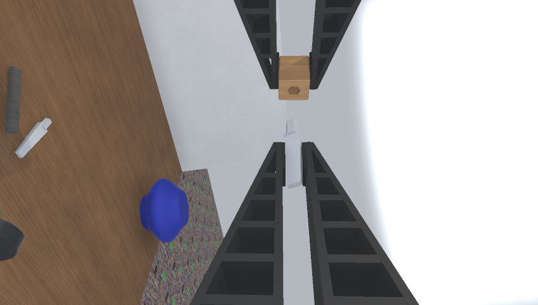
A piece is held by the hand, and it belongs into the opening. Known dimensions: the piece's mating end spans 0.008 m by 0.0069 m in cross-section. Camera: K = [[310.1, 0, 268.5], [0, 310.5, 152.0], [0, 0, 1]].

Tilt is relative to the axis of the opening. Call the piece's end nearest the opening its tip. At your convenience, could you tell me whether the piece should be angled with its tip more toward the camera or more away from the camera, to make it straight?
Toward
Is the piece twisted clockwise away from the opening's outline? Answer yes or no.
No
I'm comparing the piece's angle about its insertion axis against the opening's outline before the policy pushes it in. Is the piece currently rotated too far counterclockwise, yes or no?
Yes.
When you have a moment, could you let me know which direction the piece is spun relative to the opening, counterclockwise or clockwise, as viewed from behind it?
Counterclockwise
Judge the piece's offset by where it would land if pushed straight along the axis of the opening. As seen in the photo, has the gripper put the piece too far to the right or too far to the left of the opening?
It has put it too far to the left.
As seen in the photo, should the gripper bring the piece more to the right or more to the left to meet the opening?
It should bring it more to the right.
